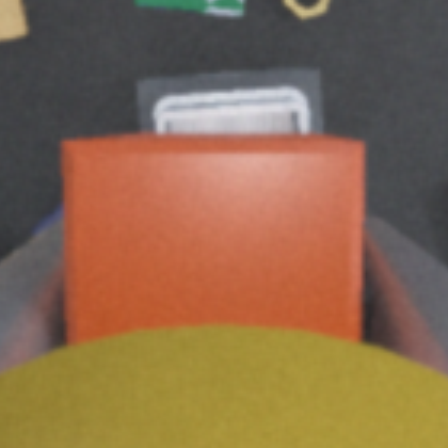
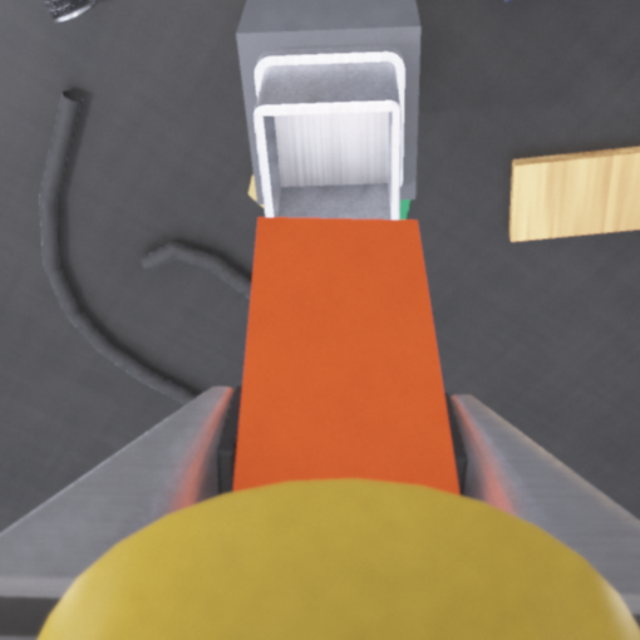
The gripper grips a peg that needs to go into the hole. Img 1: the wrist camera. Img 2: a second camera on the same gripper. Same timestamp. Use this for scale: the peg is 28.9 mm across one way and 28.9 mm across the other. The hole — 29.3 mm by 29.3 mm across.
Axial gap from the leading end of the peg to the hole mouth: 45 mm
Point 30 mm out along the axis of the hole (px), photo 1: (238, 201)
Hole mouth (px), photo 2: (330, 175)
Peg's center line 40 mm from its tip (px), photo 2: (339, 430)
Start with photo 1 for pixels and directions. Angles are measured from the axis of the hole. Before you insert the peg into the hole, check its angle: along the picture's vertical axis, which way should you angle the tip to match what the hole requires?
Up
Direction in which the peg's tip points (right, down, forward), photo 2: [-0.02, -0.75, 0.66]
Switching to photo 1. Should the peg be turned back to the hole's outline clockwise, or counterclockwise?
counterclockwise
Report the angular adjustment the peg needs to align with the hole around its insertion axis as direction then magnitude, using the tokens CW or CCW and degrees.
CCW 4
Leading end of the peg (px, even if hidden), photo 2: (335, 279)
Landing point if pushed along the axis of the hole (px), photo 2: (337, 174)
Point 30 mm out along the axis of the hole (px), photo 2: (327, 240)
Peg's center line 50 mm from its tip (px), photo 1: (219, 258)
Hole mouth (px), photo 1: (236, 181)
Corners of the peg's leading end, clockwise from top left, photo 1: (152, 139), (307, 140), (305, 293), (153, 292)
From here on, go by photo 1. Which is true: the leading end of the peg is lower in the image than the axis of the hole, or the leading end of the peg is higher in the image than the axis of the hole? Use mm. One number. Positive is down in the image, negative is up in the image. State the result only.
0
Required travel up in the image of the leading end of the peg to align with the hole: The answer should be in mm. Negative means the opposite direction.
0
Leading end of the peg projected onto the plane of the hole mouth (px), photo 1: (228, 183)
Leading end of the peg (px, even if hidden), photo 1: (229, 217)
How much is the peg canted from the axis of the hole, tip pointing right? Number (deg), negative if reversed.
2
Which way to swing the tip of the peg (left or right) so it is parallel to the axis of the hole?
Left
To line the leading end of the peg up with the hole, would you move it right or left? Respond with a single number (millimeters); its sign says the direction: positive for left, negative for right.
-2
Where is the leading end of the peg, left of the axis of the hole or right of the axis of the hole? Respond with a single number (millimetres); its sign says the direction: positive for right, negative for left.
-2
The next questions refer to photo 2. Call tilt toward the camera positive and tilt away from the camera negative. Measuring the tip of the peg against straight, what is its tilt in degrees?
+4°
